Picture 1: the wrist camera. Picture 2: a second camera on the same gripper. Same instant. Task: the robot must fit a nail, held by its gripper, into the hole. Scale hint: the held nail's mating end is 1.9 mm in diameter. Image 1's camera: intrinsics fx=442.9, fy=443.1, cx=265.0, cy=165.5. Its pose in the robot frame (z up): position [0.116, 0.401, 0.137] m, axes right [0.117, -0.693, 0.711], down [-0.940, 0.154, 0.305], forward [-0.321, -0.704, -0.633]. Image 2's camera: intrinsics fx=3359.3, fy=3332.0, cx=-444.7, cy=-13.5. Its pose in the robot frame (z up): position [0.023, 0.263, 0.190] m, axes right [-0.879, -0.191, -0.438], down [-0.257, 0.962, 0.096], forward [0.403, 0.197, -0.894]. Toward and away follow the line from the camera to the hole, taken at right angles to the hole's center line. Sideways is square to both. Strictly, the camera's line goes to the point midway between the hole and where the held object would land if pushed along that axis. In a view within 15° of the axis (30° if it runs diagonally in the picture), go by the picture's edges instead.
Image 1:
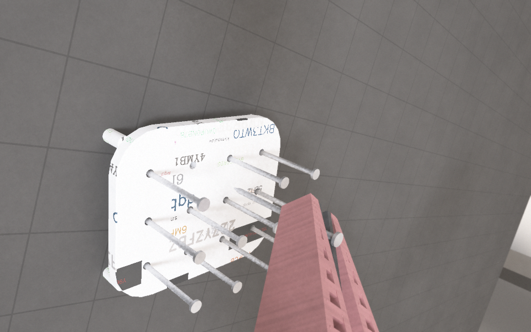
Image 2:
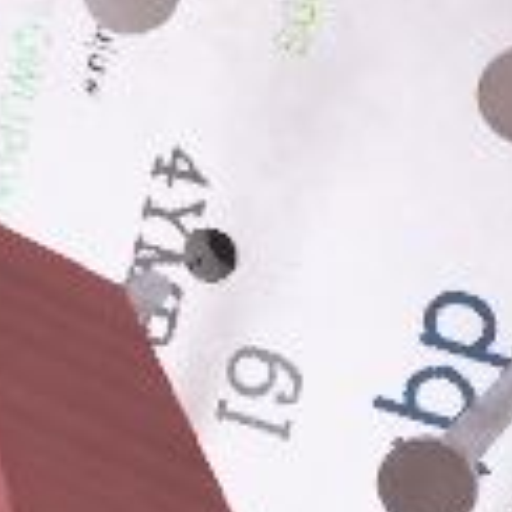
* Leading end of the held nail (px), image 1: (233, 187)
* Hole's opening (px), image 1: (193, 165)
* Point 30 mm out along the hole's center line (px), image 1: (249, 193)
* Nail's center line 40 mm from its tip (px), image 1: (325, 233)
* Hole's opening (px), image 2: (209, 255)
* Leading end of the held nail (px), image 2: (166, 278)
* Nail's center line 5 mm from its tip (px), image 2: (135, 298)
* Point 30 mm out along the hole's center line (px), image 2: (35, 365)
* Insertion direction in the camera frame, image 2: [0.44, -0.10, 0.89]
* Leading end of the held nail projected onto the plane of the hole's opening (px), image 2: (267, 215)
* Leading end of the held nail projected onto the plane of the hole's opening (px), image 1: (199, 170)
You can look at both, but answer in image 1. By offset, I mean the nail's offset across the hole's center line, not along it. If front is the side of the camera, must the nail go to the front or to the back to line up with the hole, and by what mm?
To the front, 3.8 mm.
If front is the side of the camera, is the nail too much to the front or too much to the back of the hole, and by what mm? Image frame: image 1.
Too much to the back, 3.8 mm.
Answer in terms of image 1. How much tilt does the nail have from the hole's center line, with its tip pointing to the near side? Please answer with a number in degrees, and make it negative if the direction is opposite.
-1
